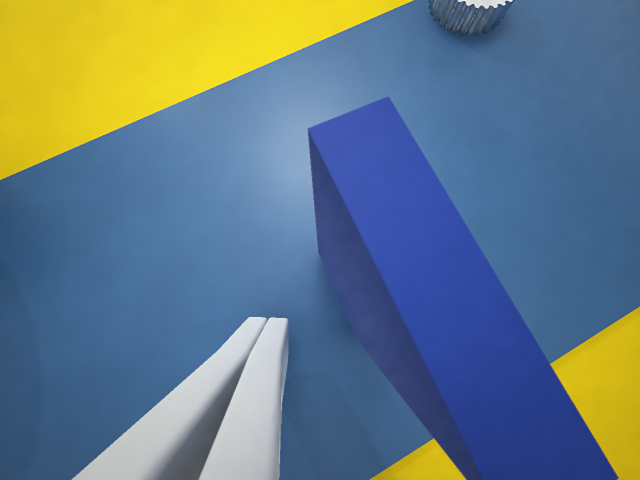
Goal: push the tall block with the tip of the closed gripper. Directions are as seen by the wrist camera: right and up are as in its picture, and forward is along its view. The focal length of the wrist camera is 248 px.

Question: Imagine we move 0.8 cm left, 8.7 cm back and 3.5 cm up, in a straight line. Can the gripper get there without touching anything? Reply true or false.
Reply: true

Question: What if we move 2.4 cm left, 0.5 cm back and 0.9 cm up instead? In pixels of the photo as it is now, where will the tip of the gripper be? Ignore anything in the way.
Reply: (213, 325)

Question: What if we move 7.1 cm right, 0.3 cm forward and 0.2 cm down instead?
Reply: (414, 341)
